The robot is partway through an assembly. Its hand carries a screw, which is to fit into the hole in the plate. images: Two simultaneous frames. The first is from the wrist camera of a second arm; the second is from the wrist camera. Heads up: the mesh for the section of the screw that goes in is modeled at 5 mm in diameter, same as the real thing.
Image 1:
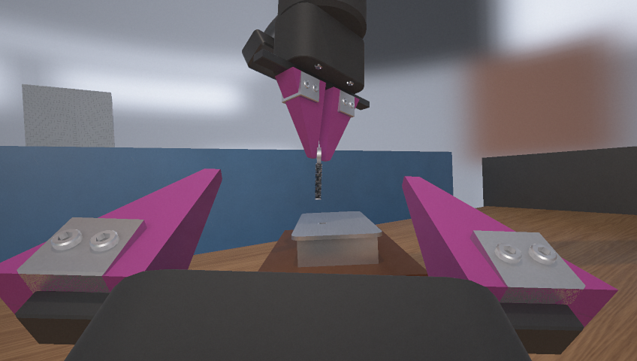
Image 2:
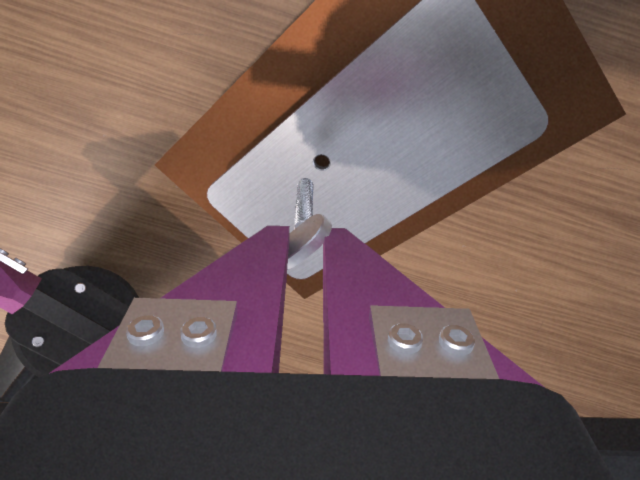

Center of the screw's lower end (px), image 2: [305, 184]
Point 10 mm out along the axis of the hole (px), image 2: [317, 176]
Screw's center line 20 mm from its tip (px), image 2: [303, 217]
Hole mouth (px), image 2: [321, 162]
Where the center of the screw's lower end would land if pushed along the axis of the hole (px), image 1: [319, 223]
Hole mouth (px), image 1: [322, 223]
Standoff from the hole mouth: 17.4 mm
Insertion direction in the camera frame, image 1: [0.04, 1.00, 0.02]
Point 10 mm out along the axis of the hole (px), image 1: [321, 209]
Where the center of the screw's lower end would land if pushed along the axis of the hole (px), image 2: [314, 159]
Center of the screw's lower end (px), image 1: [317, 199]
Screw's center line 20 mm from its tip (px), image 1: [318, 171]
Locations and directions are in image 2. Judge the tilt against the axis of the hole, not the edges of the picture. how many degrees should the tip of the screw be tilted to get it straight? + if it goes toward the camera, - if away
+5.7°
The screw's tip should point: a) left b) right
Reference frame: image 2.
b
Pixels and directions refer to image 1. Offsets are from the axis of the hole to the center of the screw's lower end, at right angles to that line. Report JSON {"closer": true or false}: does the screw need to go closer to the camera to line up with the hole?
{"closer": false}
